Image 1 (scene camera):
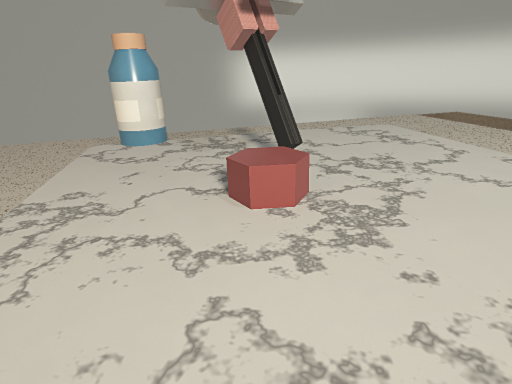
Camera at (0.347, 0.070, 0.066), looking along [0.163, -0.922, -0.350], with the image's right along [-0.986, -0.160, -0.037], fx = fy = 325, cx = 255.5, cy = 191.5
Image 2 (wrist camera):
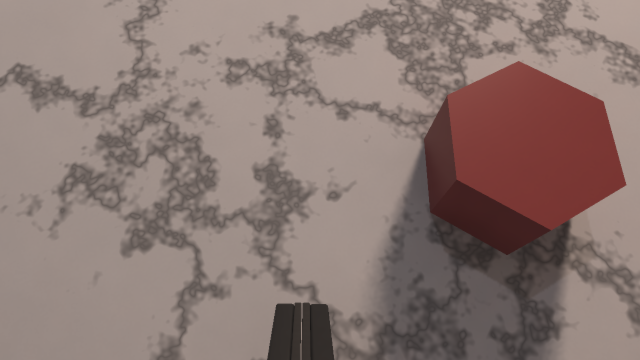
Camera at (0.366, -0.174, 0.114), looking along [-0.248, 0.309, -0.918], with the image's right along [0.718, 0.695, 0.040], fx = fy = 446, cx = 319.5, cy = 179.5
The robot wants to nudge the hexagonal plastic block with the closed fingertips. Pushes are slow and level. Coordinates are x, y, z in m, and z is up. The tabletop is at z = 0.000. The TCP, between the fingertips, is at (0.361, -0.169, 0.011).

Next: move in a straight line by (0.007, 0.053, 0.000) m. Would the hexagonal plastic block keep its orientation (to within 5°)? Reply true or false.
true

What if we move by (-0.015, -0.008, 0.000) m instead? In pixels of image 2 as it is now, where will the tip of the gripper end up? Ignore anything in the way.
(227, 310)

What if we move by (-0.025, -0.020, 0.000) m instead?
(155, 319)
